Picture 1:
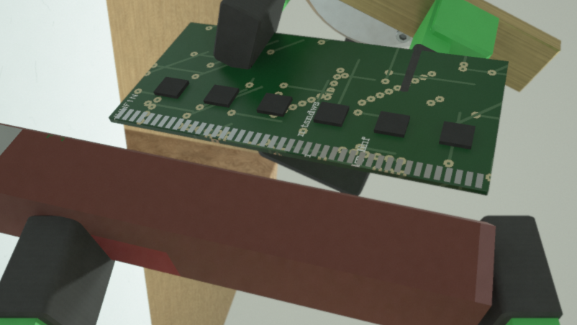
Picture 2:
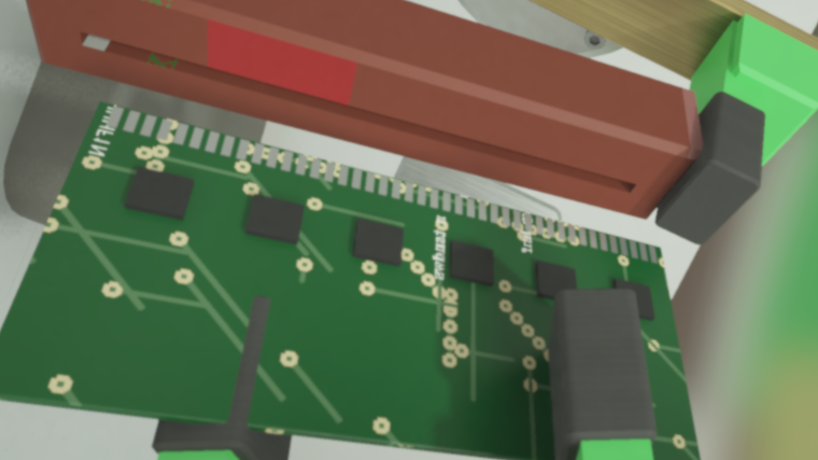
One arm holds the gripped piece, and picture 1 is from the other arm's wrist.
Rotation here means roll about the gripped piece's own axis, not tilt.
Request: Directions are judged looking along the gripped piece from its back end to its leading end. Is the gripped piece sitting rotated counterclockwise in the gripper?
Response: No
